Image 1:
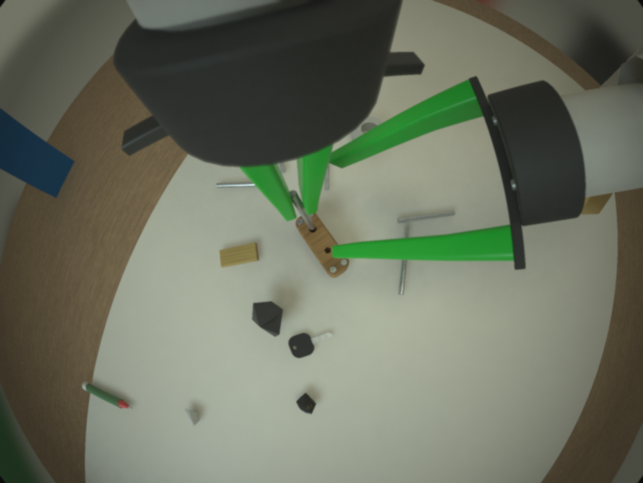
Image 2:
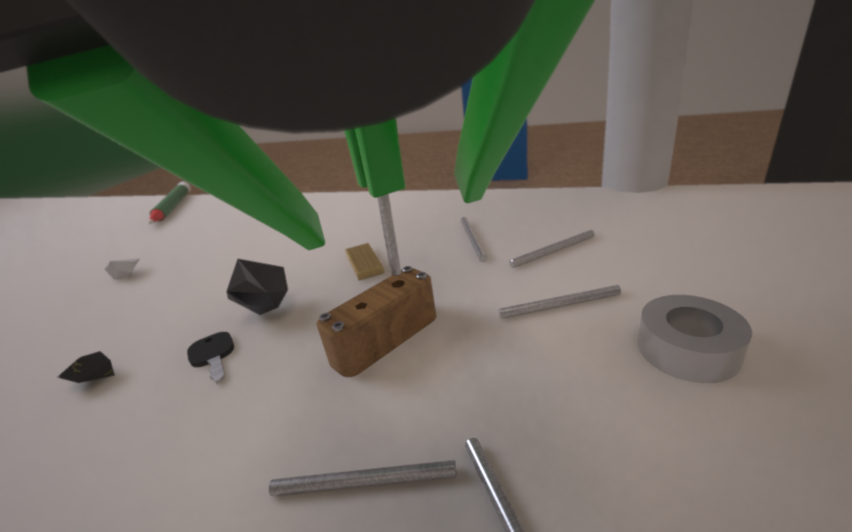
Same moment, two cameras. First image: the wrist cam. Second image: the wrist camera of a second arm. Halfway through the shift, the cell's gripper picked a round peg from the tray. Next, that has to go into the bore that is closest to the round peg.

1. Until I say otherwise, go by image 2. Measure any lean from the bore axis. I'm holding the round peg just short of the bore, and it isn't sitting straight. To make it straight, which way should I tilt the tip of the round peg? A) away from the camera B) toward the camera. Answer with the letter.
A
